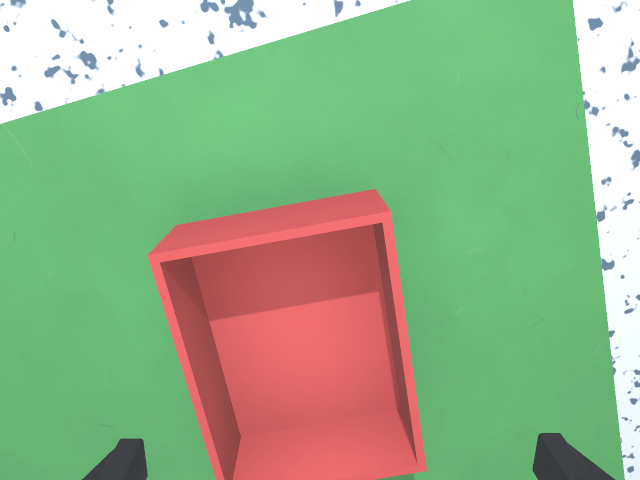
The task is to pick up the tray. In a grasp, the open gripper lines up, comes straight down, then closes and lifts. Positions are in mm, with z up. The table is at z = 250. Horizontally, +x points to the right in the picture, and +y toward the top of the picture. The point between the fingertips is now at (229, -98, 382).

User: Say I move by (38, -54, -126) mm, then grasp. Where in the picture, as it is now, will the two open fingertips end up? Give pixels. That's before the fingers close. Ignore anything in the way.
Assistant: (306, 366) and (485, 364)

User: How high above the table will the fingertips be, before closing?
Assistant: 5 mm

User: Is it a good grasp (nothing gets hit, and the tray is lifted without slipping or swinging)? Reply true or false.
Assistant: true
